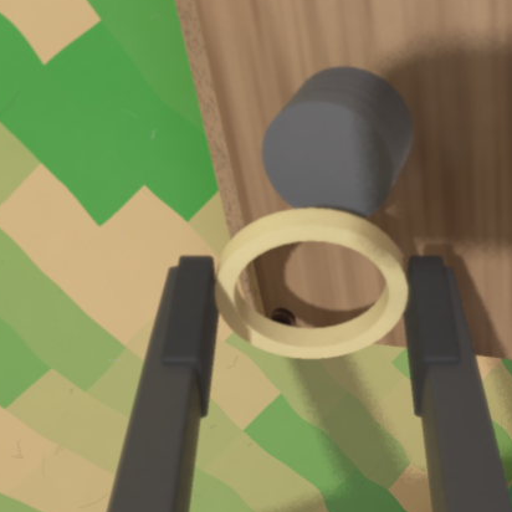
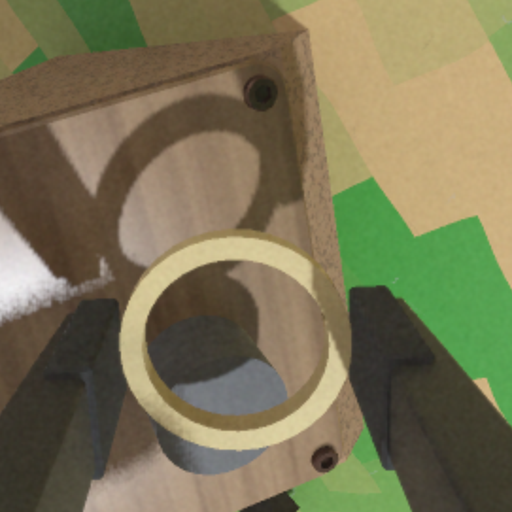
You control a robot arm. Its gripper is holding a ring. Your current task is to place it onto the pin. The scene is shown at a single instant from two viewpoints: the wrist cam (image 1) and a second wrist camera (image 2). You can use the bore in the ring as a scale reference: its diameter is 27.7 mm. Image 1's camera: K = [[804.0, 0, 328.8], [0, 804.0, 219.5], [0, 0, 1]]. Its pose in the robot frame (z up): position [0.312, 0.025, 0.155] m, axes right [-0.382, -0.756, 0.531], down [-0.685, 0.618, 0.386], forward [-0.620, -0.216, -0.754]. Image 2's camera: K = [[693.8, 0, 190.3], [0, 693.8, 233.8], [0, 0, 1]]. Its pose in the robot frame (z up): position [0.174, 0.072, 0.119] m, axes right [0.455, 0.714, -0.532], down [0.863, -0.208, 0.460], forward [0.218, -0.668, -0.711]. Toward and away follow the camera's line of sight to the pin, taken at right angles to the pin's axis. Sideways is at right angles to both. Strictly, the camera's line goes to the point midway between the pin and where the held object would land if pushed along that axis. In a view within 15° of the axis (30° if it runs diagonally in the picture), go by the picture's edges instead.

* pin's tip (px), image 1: (326, 165)
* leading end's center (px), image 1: (311, 278)
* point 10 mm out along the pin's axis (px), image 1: (307, 194)
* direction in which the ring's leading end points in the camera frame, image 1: [-0.02, -0.66, 0.75]
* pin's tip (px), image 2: (224, 417)
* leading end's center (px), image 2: (234, 335)
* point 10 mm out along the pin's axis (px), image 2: (244, 453)
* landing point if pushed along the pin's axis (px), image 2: (219, 315)
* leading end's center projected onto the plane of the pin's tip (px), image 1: (323, 256)

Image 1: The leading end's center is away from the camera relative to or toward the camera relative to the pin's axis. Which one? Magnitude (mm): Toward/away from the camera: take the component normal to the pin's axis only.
away, 18.6 mm

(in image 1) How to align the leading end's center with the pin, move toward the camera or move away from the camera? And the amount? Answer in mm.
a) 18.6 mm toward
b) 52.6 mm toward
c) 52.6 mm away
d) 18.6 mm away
a

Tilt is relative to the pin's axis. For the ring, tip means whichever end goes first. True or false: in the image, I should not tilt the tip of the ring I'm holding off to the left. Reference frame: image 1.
True

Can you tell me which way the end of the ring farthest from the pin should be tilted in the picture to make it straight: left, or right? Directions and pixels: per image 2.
Right

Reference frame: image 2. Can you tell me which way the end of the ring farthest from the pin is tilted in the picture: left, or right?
Left
